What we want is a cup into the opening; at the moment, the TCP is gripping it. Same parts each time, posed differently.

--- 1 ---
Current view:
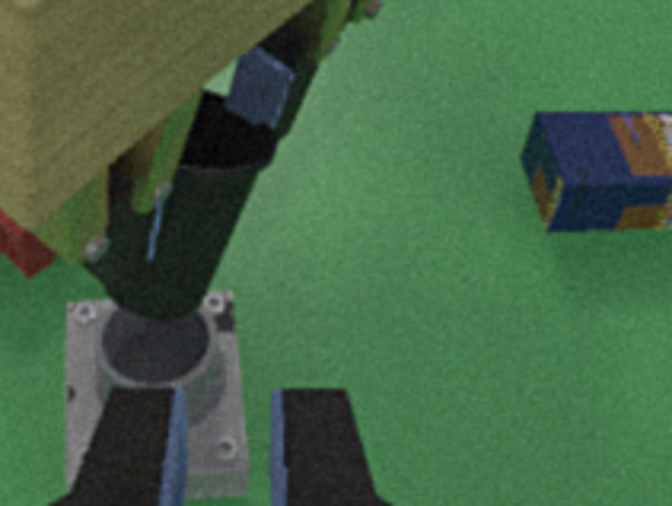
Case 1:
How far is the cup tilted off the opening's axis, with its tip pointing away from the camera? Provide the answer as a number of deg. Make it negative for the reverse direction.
-15.9
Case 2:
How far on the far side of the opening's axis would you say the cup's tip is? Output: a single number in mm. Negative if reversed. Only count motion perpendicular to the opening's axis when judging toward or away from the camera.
-3.2
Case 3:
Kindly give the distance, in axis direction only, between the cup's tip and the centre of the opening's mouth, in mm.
25.7 mm

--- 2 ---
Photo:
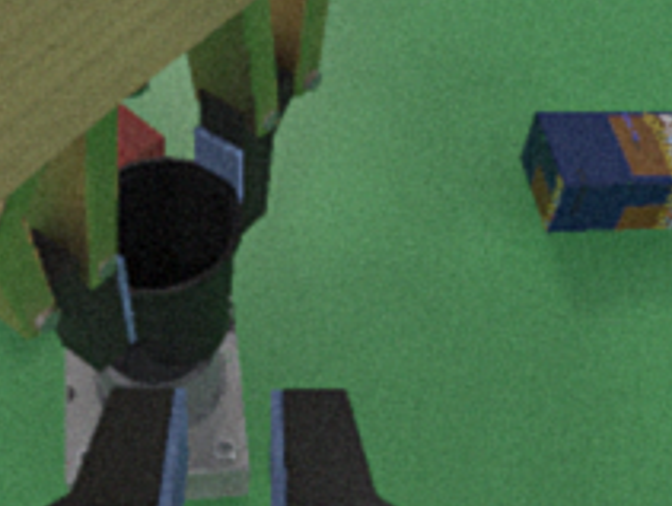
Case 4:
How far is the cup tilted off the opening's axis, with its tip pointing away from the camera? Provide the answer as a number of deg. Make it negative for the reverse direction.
1.3
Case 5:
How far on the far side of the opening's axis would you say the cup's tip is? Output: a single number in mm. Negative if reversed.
0.6
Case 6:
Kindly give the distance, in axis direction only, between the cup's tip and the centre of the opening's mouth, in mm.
3.3 mm

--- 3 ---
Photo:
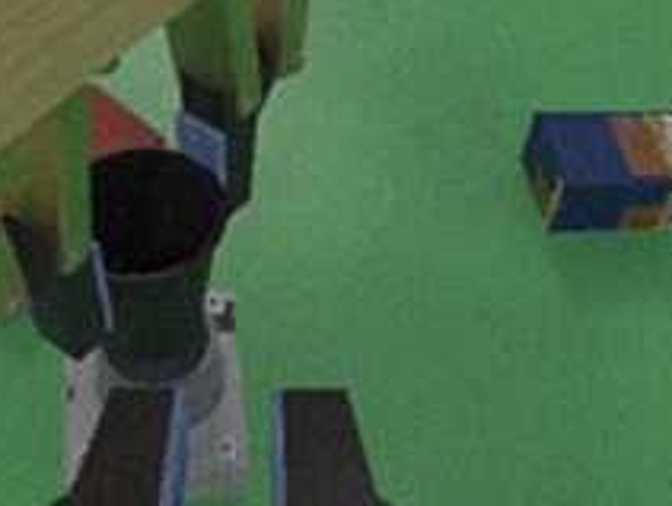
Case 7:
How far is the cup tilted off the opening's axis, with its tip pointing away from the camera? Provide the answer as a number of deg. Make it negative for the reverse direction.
0.0
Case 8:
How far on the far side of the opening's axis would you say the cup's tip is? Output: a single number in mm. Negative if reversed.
0.0
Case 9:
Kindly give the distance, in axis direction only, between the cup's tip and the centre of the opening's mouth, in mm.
7.7 mm

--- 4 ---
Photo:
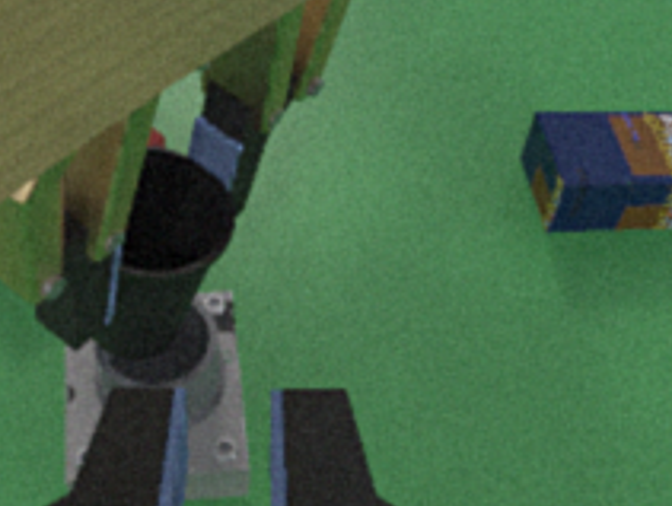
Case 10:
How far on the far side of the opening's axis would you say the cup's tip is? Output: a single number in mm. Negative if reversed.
2.9
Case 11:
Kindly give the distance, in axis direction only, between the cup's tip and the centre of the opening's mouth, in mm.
5.0 mm

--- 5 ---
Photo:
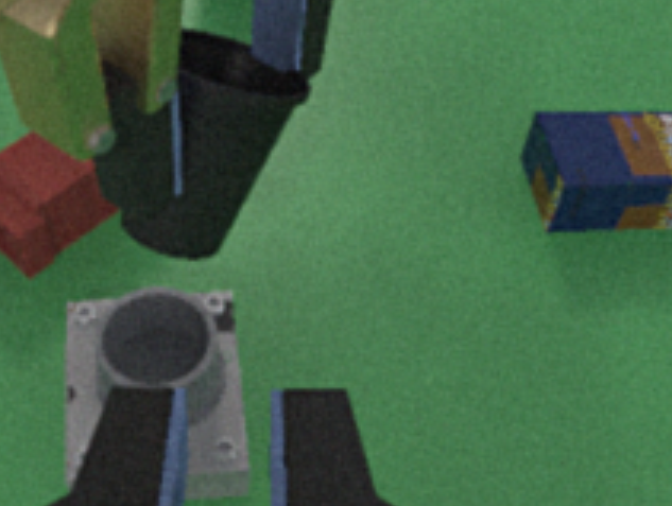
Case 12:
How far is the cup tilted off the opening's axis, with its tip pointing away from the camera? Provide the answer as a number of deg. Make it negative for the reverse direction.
-21.9
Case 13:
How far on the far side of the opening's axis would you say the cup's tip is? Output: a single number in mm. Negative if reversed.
5.5
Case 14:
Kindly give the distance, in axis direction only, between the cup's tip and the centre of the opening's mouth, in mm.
33.5 mm

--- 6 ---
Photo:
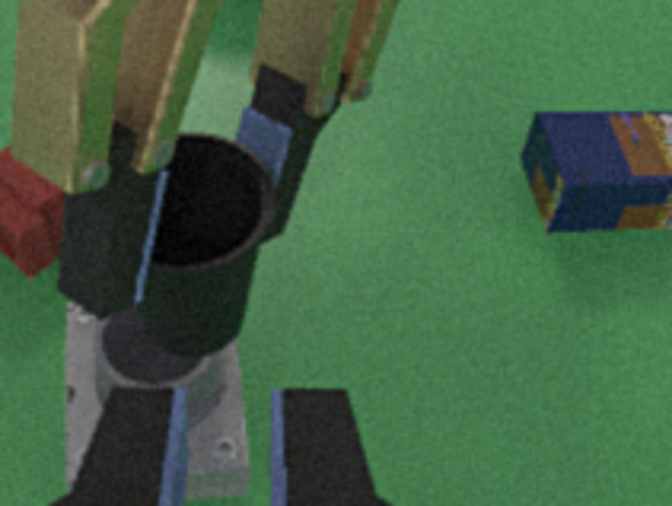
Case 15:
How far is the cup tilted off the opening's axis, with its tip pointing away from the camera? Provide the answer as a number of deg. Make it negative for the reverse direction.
-0.3
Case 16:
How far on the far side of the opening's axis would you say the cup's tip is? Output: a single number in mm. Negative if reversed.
-4.9
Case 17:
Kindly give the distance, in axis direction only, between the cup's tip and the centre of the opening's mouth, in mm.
15.4 mm

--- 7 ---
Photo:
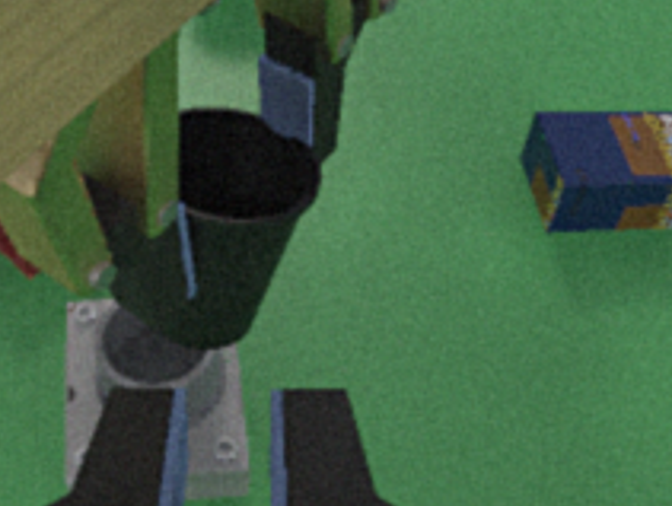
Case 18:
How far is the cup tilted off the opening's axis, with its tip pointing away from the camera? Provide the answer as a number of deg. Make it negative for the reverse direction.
-9.2
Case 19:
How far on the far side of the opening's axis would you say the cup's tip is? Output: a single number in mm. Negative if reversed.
-10.8
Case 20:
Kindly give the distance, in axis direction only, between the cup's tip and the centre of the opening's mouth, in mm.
25.6 mm

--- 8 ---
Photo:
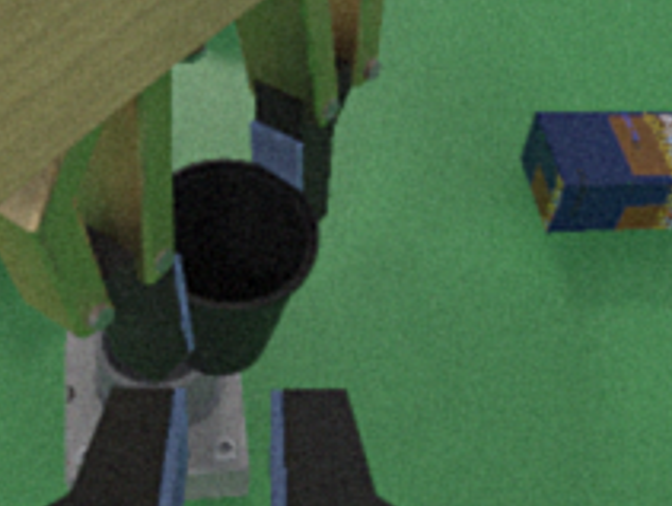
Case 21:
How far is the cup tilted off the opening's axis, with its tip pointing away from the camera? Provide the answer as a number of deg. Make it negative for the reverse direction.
4.0
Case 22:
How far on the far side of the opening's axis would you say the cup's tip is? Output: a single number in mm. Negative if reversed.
-7.3
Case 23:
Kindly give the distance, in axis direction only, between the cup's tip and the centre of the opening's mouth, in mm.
11.3 mm
